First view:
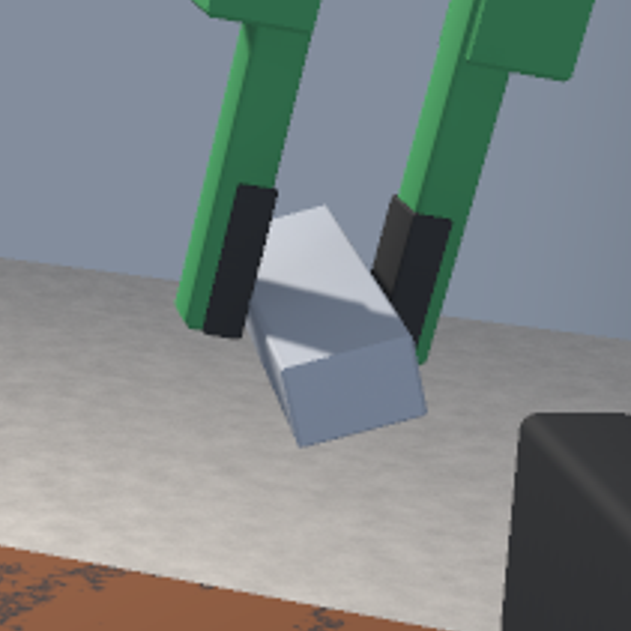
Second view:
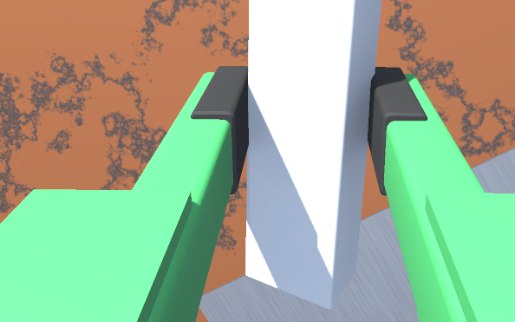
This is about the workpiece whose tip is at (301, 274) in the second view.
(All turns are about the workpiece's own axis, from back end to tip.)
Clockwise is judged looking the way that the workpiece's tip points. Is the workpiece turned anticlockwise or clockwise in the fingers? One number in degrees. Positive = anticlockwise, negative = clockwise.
-27
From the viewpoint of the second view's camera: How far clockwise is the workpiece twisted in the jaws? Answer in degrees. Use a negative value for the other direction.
+27
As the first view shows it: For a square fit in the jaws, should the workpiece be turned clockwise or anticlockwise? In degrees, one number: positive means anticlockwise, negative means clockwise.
-27
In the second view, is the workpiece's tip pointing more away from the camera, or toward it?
away
